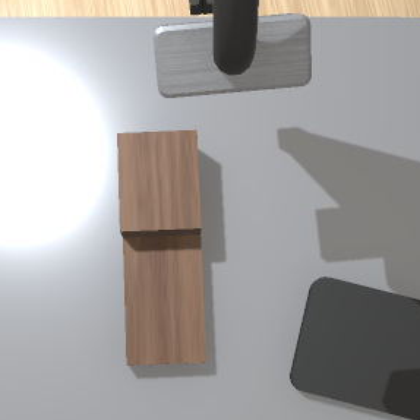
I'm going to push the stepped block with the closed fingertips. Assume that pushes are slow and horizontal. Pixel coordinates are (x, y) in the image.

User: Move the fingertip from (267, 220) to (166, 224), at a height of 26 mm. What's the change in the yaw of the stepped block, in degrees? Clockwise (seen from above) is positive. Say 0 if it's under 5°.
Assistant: 0
